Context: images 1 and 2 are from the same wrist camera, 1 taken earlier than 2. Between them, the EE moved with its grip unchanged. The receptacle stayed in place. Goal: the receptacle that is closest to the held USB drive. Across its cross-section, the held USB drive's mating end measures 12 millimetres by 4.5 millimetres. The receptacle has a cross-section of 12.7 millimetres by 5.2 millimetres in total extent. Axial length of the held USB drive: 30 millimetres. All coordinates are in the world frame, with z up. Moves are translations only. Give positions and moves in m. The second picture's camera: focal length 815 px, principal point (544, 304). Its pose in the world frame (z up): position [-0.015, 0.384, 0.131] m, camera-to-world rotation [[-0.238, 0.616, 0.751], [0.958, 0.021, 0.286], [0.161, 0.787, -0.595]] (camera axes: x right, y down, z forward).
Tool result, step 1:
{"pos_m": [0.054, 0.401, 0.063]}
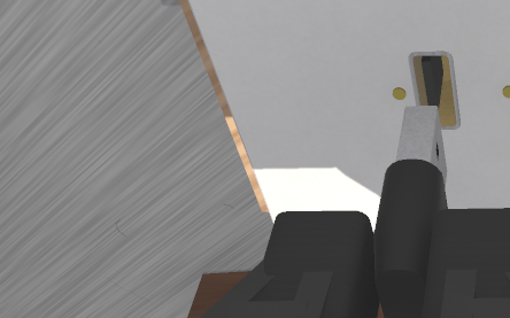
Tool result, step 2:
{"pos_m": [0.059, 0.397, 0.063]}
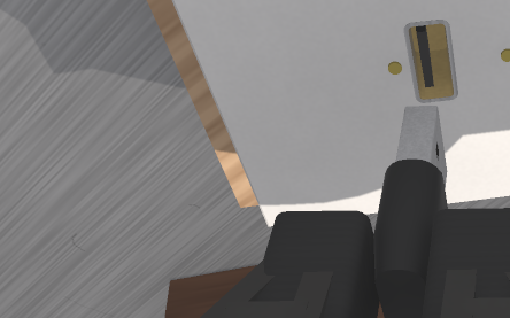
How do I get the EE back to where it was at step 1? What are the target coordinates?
[0.054, 0.401, 0.063]

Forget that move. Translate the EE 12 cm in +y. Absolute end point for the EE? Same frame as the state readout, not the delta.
[0.059, 0.517, 0.063]
